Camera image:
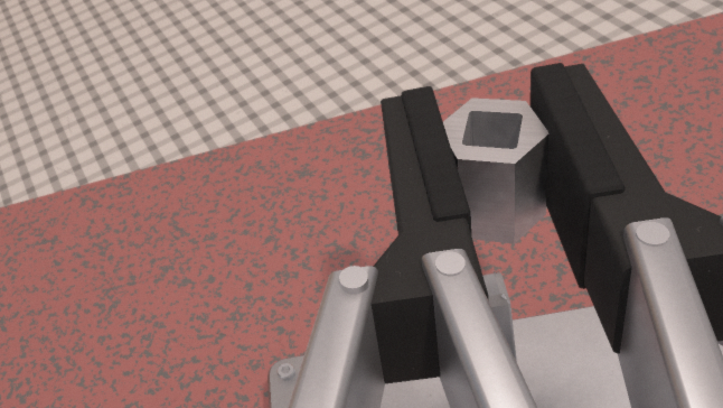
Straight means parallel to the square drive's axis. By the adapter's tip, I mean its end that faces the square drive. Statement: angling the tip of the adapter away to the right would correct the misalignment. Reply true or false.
true

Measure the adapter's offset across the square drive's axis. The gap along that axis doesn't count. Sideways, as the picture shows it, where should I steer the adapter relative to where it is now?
Further left

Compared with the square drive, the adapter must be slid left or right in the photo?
Left

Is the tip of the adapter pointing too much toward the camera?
No

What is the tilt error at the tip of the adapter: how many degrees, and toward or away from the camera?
2° away from the camera

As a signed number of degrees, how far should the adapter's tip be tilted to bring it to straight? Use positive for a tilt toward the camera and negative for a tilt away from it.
+2°

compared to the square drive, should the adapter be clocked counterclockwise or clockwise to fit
counterclockwise

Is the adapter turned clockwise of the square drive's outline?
Yes.
